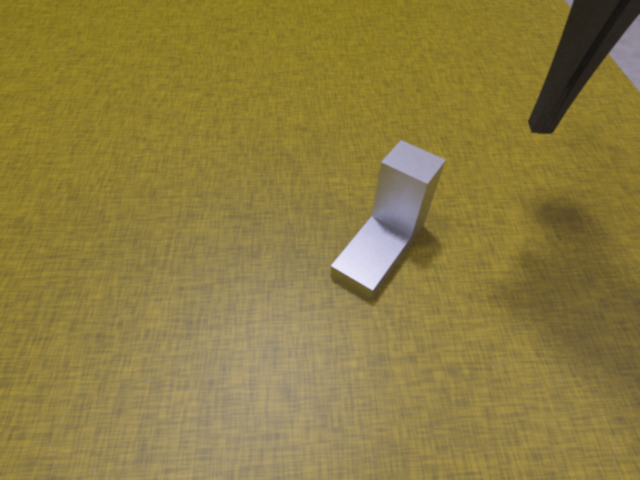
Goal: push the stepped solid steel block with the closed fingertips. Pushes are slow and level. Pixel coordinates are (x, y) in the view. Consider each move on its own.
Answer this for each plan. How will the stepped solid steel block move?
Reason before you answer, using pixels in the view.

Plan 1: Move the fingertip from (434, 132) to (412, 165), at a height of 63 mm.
Center of mass: (394, 215)
Looking along the push, its line passes 1 mm left of the center of mass.
That leaves almost no lever to turn it.
Answer: It slides along with almost no turn.

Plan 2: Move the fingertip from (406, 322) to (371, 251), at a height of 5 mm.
Center of mass: (394, 215)
Looking along the push, its line passes 19 mm left of the center of mass.
Pushing on the left turns it clockwise.
Answer: It slides, and turns clockwise by about 35° (seen from above).
